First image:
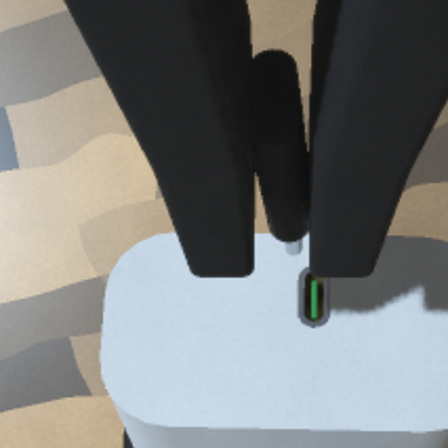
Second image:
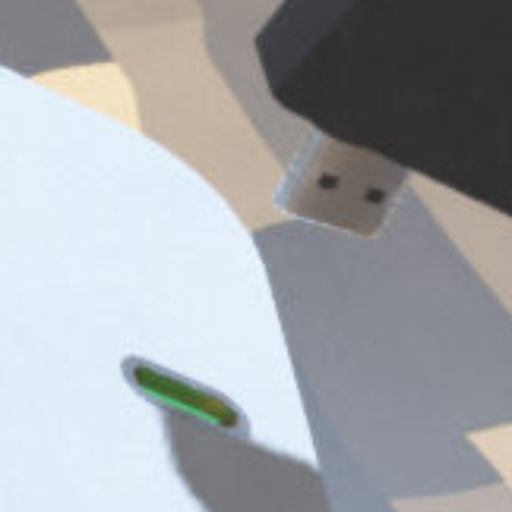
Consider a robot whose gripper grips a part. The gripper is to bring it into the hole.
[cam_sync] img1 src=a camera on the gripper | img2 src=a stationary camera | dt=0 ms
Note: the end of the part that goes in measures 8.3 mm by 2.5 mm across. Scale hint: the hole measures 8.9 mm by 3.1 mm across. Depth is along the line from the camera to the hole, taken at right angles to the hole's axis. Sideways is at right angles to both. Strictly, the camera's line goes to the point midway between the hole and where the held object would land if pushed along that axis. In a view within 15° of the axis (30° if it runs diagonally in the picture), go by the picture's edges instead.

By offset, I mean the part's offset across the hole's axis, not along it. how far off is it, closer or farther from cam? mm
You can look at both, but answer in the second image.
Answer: farther, 3.8 mm
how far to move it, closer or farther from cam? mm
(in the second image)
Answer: closer, 3.8 mm
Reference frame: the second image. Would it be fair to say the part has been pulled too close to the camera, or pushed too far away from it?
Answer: pushed
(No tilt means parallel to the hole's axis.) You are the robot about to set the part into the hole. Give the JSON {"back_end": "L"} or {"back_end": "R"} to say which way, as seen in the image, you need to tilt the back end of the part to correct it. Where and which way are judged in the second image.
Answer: {"back_end": "R"}
